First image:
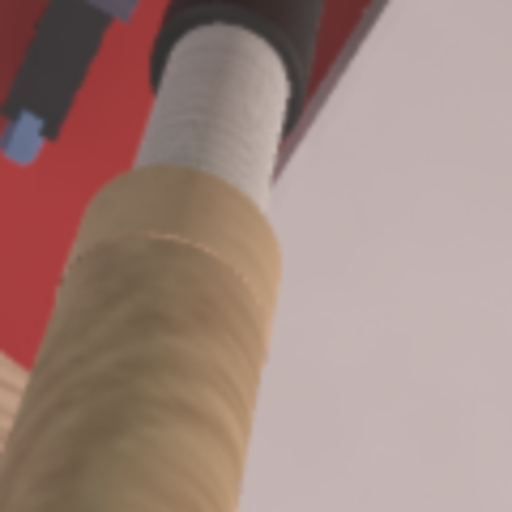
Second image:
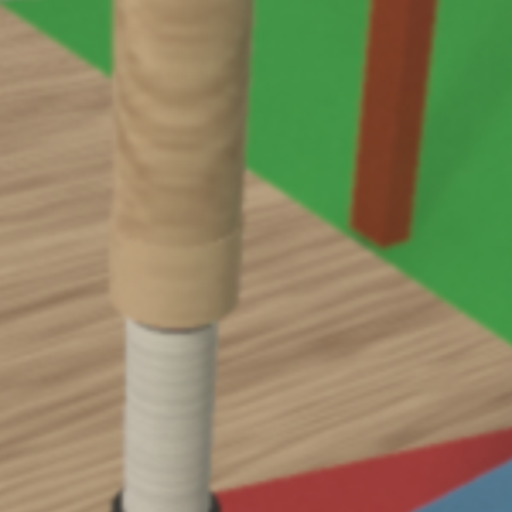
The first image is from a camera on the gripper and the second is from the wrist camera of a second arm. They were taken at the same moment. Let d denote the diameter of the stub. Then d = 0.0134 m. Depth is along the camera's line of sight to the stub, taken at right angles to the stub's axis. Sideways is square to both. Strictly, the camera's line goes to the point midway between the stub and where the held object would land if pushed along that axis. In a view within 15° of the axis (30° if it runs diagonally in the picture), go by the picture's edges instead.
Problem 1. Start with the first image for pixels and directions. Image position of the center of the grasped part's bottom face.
(182, 255)
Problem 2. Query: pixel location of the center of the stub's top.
(185, 242)
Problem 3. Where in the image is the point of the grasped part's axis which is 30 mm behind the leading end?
(133, 440)
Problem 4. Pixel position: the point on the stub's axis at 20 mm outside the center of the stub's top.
(155, 356)
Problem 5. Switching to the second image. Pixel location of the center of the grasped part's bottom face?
(174, 295)
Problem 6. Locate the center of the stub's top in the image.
(173, 310)
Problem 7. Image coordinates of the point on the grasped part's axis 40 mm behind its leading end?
(183, 34)
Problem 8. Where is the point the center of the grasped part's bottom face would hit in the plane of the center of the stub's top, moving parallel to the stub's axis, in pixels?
(173, 311)
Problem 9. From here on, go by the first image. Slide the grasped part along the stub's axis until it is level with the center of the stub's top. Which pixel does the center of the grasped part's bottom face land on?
(185, 241)
